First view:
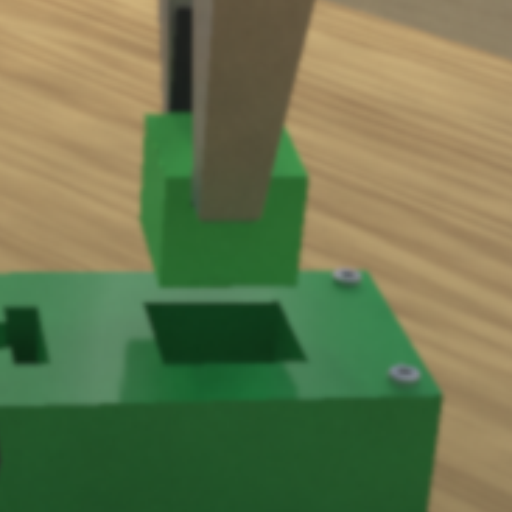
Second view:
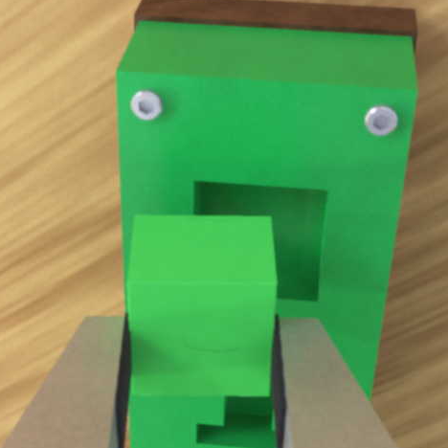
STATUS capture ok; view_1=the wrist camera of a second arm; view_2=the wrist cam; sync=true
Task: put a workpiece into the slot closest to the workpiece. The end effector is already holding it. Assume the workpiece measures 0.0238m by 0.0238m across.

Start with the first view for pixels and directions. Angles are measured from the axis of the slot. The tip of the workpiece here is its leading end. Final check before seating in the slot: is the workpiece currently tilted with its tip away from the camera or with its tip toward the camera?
It is tilted with its tip 6° away from the camera.
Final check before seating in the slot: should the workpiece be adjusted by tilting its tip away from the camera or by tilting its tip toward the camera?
It should be adjusted by tilting its tip 6° toward the camera.
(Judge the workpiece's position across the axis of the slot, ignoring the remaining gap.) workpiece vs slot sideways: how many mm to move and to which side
2 mm, right
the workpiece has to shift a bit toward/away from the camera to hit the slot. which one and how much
toward, 9 mm
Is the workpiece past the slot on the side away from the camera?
Yes
